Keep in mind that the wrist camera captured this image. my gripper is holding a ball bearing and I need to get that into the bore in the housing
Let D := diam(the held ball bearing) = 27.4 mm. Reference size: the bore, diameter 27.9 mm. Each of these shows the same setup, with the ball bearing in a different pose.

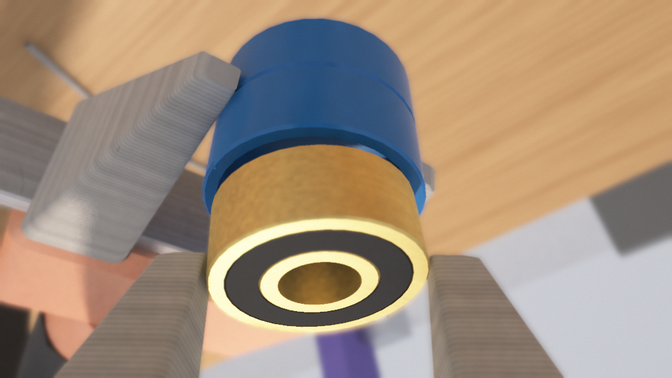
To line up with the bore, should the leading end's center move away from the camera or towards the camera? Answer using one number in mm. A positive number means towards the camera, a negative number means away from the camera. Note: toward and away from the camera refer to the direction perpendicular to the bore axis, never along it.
-2.2
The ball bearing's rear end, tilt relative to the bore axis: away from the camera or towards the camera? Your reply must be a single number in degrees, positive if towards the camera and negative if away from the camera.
0
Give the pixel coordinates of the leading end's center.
x=314, y=216

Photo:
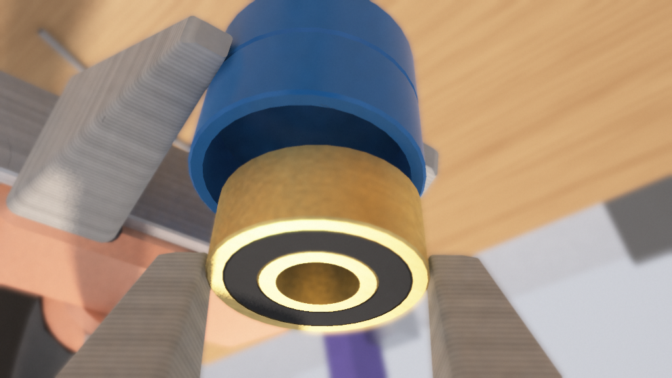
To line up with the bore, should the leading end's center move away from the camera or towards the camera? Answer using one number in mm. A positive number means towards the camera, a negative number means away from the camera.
3.1
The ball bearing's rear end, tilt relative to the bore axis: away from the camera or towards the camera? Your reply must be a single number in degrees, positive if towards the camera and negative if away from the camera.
0
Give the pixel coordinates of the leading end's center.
x=320, y=215

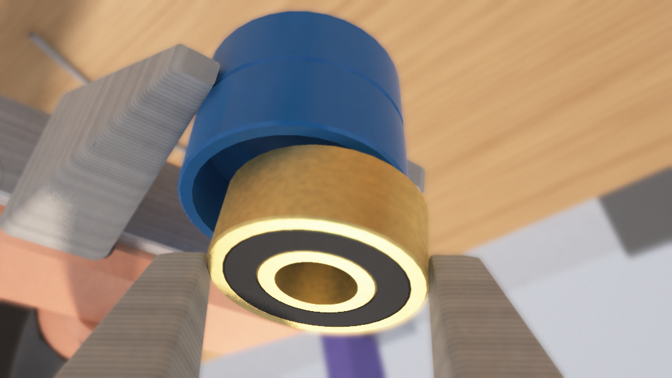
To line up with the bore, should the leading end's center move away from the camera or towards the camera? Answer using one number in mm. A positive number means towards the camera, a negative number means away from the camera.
-0.3
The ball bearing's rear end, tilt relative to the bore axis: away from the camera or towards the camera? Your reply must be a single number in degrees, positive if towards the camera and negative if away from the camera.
0
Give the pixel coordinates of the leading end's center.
x=326, y=216

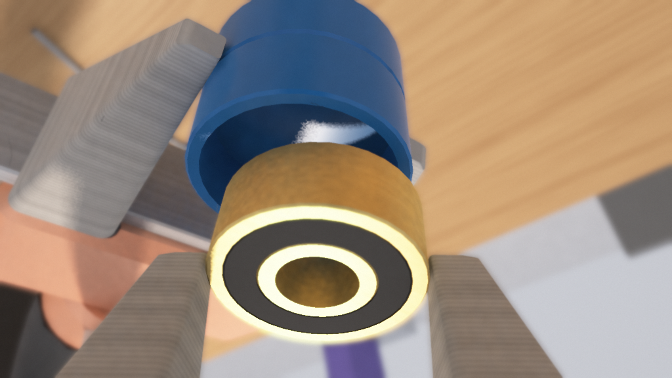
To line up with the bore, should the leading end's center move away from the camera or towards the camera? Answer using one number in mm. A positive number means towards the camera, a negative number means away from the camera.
1.9
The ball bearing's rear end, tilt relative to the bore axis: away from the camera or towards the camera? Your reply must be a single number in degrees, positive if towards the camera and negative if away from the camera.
7
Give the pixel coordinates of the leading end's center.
x=322, y=220

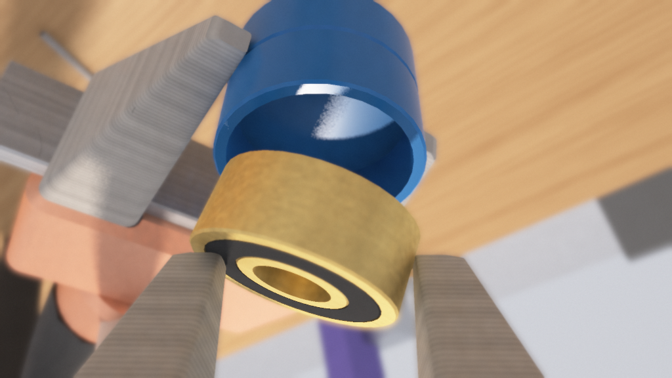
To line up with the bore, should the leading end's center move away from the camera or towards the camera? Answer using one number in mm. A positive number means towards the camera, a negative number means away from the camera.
-2.5
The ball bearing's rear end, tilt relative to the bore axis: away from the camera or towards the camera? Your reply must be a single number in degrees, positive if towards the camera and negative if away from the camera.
-13
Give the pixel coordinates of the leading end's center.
x=320, y=211

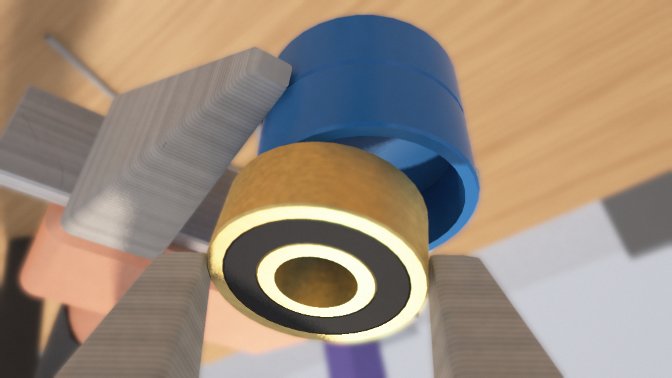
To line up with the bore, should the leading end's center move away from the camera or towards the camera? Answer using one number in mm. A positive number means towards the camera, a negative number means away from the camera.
-0.4
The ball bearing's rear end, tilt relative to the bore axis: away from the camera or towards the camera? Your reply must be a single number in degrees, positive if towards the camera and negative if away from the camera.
7
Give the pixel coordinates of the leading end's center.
x=326, y=220

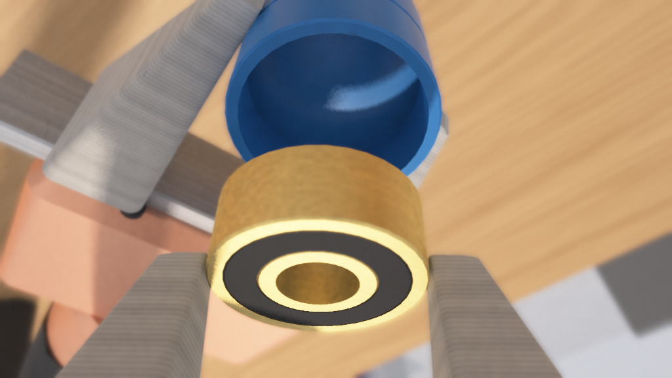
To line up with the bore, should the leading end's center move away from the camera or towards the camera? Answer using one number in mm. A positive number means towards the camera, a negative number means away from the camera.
6.3
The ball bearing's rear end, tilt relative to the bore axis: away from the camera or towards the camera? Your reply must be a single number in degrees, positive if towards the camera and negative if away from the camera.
-9
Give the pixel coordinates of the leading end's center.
x=320, y=215

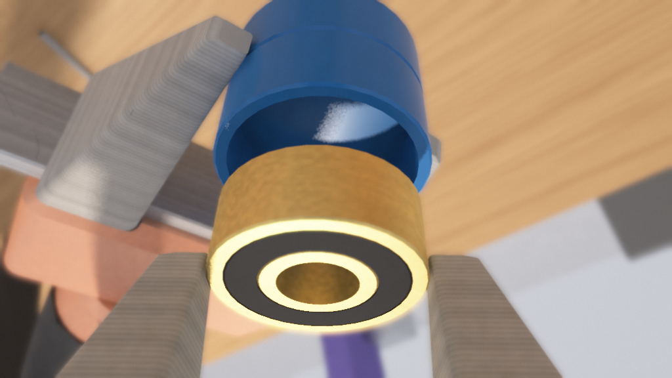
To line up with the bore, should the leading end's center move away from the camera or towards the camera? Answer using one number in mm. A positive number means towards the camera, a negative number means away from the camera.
0.0
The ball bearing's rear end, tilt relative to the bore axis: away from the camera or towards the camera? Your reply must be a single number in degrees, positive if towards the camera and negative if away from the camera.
0
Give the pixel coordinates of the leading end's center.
x=320, y=215
